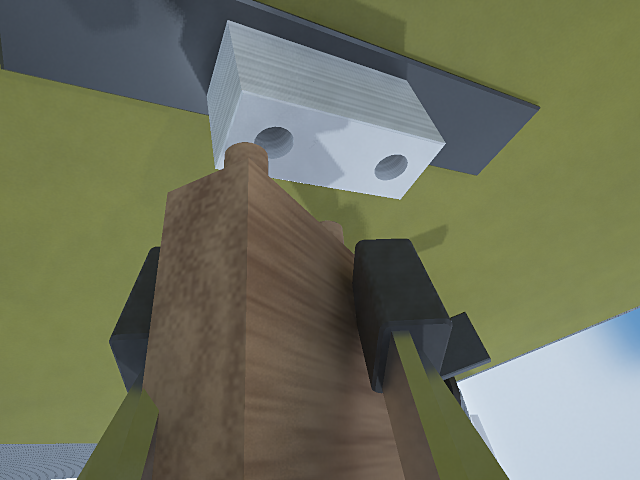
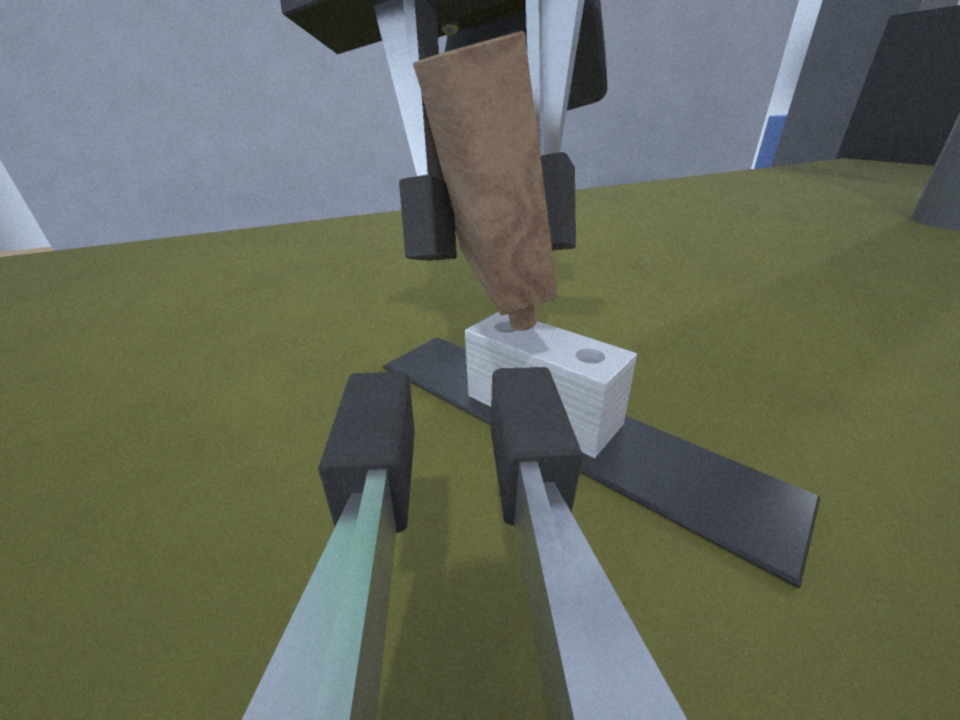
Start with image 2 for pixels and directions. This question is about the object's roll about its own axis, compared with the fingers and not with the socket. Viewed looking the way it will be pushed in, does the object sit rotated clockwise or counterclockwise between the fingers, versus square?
counterclockwise
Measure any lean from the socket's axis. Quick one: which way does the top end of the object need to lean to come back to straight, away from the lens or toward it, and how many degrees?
Away from the lens, 6°
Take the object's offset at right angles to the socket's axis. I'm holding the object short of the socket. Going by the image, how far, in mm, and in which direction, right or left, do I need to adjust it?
12 mm, right
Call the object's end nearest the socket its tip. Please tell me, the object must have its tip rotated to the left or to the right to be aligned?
To the left.
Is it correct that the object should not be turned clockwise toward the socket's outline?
Yes
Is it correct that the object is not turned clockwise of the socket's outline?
No
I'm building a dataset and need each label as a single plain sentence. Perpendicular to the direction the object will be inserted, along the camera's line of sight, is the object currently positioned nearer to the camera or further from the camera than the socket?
It is positioned further from the camera.
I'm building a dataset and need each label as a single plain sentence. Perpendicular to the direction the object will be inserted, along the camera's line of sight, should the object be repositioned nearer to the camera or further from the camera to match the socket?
It should be repositioned nearer to the camera.
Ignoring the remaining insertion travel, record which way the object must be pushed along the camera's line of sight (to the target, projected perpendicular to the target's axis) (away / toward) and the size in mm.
Toward, 4 mm
